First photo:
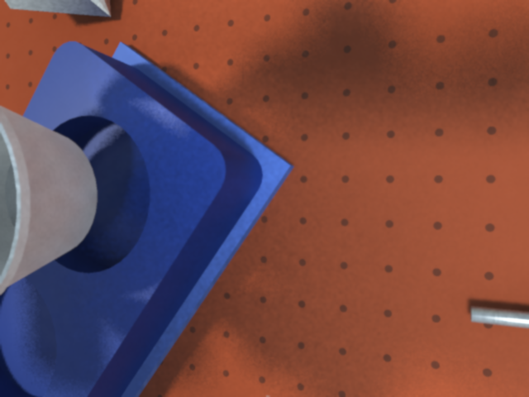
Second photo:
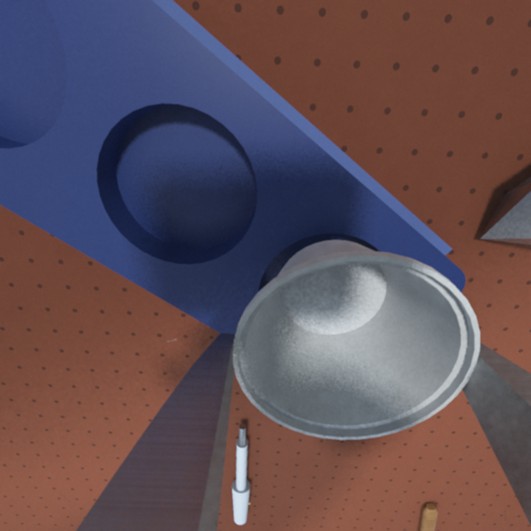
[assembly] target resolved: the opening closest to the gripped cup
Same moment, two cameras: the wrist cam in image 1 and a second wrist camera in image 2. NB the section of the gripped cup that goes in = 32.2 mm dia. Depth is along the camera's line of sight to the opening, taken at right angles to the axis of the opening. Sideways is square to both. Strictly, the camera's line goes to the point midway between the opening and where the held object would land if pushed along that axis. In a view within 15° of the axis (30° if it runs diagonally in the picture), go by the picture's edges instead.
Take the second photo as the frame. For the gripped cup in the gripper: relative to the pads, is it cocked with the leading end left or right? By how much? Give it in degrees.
2° right
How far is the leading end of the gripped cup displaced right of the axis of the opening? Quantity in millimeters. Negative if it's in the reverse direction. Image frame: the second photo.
2.2
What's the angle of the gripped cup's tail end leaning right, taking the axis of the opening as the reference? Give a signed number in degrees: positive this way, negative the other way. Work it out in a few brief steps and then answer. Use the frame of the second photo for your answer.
Leading end at x=331, y=291
20 mm back along its center line: x=343, y=336
If it were straight, that would be at x=347, y=336
The difference has a component of 3.3 px left
At about 4.38 px/mm, that's 3.3 / 4.38 = 0.8 mm
Its tail end leans asin(0.8 / 20) = 2° that way, so its leading end points right
So: -2
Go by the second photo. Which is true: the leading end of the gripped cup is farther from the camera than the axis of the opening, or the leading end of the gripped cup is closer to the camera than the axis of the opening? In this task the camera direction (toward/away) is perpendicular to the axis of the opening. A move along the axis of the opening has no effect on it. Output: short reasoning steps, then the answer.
The second photo: leading end at x=331, y=291, opening at x=325, y=296
The first photo: leading end at x=49, y=194, opening at x=84, y=194
Let g be the gap along the axis, d the offset away from the second photo's camera, and s the offset to the right in the second photo
s ≈ 2.2 mm
In the second photo it looks -1.1 mm out along the axis: 0.56 g + 0.83 d - 0.02 s = -1.1
In the first photo it looks 8.6 mm out along the axis: 0.7 g - 0.66 d + 0.27 s = 8.6
Solving: g = 6.3 mm, d = -5.5 mm
So: Closer
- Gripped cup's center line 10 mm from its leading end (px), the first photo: x=15, y=195
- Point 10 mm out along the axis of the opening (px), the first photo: x=54, y=193
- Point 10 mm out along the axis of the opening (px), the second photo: x=331, y=315
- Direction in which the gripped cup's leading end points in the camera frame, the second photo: [0.05, -0.45, 0.89]
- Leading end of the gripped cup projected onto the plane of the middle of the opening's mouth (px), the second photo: x=328, y=280
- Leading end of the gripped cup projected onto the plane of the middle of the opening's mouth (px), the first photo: x=67, y=194
